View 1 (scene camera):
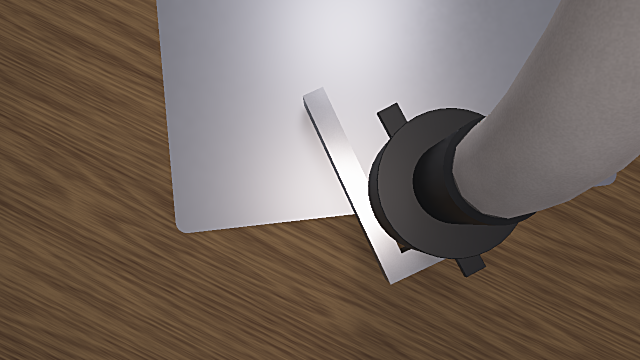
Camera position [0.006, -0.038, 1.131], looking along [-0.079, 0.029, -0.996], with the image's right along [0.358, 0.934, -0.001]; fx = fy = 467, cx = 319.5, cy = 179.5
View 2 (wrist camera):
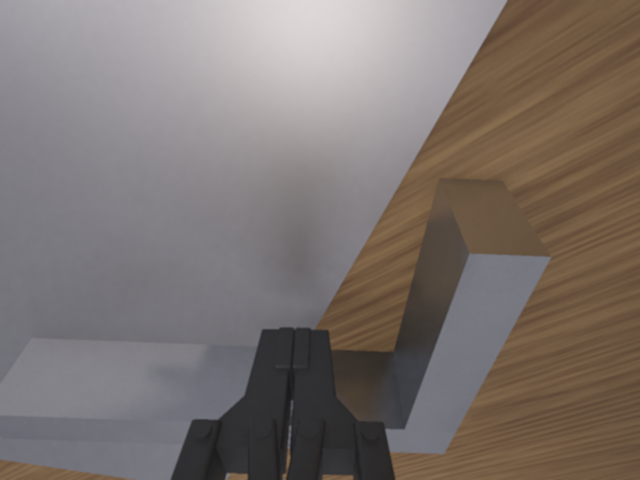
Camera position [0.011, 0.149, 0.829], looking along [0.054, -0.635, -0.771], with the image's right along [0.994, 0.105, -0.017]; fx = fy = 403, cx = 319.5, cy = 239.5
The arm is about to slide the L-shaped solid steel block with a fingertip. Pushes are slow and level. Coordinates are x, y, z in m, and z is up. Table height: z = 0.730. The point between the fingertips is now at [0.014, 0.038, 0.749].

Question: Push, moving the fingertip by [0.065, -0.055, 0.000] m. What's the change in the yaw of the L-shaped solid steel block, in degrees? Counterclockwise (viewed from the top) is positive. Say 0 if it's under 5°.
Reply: -18
